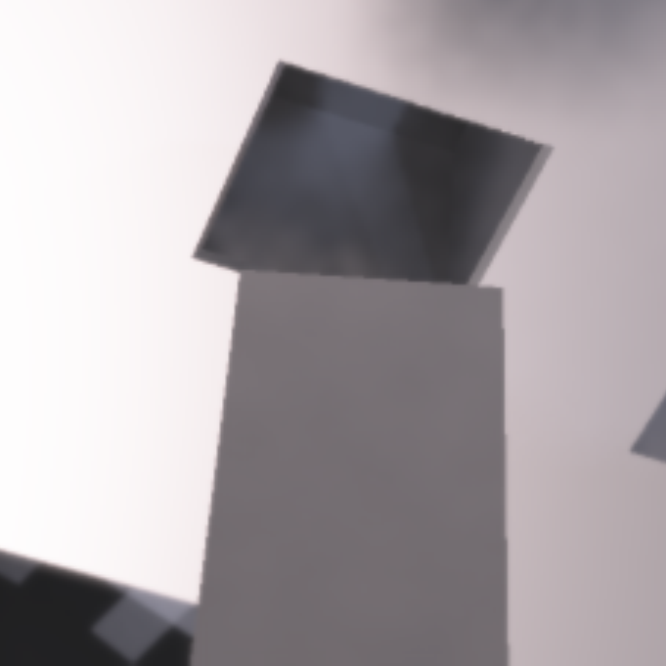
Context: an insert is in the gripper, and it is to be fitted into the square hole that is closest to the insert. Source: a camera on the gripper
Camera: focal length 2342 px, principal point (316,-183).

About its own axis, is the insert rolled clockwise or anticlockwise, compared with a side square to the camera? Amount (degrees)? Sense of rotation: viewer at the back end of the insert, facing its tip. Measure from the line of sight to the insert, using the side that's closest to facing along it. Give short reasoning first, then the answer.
Across its tip, its midline runs from (237,365) to (493,383)
Square to the camera, that would run from (237,366) to (493,382)
So it's rolled about 0°
So: 0°
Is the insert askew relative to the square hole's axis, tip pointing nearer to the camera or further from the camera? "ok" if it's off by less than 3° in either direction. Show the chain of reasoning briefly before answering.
If it were straight, the insert would be seen about 47° from end-on
It's seen about 45° from end-on
Its back end leans 47 - 45 = 2° nearer to the camera, so its tip points further from the camera
So: ok
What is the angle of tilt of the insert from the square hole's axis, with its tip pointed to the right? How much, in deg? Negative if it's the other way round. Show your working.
Tip at (365,374)
10 mm back along its center line: (355,540)
If it were straight, that would be at (351,545)
The difference has a component of 3.5 px to the right
At about 22.93 px/mm, that's 3.5 / 22.93 = 0.2 mm
Its back end leans asin(0.2 / 10) = 1° that way, so its tip points to the left
So: -1
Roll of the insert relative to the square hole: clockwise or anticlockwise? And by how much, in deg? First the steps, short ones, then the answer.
Across its tip, its midline runs from (237,365) to (493,383)
Matched to the square hole, that would run from (243,338) to (484,409)
So it's rolled about 17° anticlockwise
So: 17° anticlockwise
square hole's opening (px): (368,203)
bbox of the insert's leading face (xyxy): [235, 269, 503, 473]
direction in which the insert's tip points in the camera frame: [0.06, -0.52, 0.85]
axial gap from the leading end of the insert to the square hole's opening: 12.1 mm
